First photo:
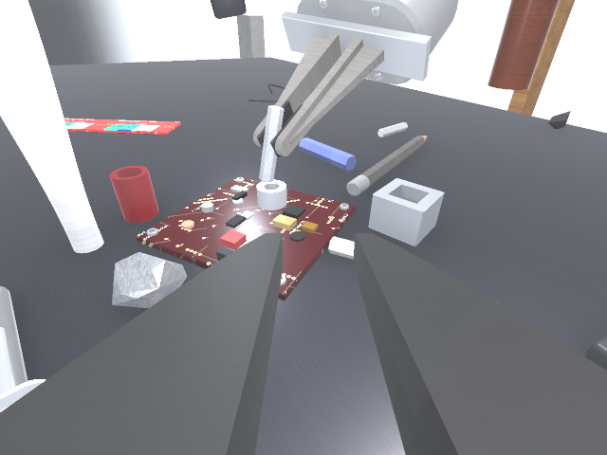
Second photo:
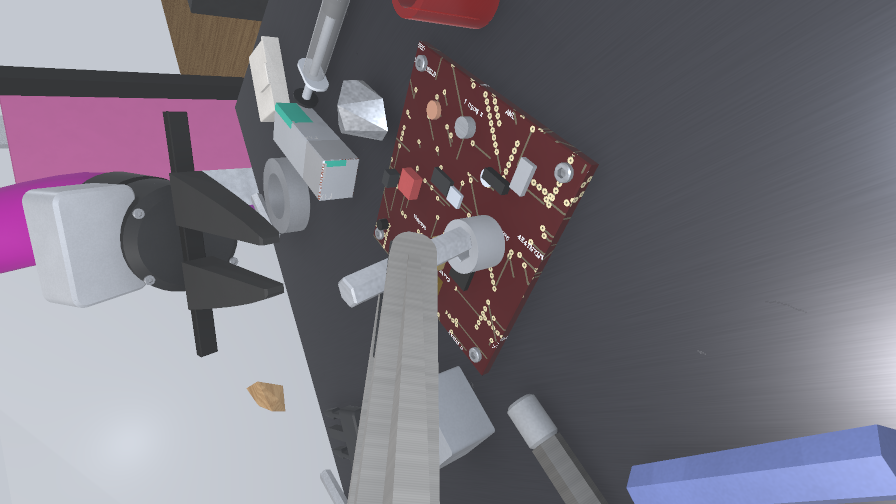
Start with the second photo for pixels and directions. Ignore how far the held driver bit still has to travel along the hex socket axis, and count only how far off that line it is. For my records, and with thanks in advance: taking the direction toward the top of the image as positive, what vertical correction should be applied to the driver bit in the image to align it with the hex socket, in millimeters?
-2.0 mm

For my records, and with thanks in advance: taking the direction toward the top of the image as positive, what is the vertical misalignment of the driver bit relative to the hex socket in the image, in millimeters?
+2.0 mm

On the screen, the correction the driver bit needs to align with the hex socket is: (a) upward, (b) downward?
(b) downward

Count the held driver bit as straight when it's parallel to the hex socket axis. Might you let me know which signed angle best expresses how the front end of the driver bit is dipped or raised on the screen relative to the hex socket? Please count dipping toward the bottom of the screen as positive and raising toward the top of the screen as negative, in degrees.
-11°

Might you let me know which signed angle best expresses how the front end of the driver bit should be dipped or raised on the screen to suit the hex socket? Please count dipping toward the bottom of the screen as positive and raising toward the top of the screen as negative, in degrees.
+11°

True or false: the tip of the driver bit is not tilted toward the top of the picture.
False

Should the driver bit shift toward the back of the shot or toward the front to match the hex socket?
Toward the back

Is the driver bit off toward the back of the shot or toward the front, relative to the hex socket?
Toward the front
